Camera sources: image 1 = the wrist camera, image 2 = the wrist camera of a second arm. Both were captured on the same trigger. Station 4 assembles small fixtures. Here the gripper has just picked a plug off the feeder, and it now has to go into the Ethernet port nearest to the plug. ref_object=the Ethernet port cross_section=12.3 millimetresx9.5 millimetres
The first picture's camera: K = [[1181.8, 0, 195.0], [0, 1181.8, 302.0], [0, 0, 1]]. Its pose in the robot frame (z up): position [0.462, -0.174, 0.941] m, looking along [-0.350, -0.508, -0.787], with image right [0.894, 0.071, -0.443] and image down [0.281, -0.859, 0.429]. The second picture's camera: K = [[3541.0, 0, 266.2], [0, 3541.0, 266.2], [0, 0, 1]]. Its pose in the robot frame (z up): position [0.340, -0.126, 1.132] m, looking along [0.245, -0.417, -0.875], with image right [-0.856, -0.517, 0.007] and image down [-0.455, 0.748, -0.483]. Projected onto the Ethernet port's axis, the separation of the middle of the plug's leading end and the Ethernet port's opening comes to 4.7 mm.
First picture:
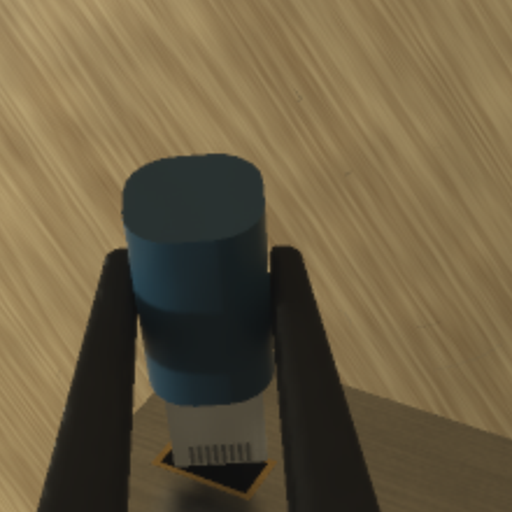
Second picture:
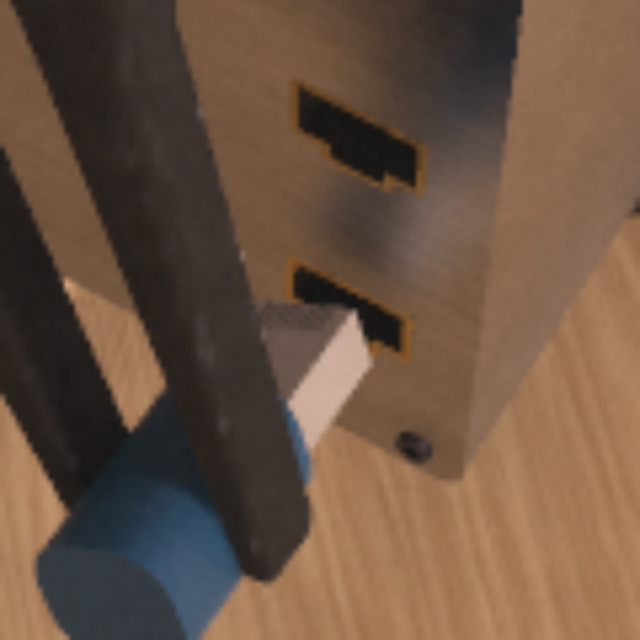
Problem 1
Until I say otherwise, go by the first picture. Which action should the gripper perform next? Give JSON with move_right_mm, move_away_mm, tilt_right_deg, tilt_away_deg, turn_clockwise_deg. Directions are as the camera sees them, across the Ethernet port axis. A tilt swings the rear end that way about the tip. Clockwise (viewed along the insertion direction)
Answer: {"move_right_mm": -0.5, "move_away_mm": 2.2, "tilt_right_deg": 8, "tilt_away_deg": 13, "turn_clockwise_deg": 27}
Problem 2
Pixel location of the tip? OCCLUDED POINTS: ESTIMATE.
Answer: [220, 444]
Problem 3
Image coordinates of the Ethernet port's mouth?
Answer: [214, 462]
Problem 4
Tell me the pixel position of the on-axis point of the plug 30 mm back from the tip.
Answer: [200, 268]
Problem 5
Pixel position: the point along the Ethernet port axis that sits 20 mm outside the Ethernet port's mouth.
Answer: [227, 333]
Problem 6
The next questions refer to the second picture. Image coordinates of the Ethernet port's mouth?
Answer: [348, 307]
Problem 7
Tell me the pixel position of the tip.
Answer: [312, 329]
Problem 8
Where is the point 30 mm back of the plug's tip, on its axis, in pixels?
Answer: [164, 534]
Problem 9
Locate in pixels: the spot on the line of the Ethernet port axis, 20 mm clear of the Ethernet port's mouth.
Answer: [241, 466]
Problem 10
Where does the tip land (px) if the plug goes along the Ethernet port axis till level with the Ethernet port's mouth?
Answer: [337, 292]
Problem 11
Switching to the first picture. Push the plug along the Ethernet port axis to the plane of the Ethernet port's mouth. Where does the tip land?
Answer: [217, 473]
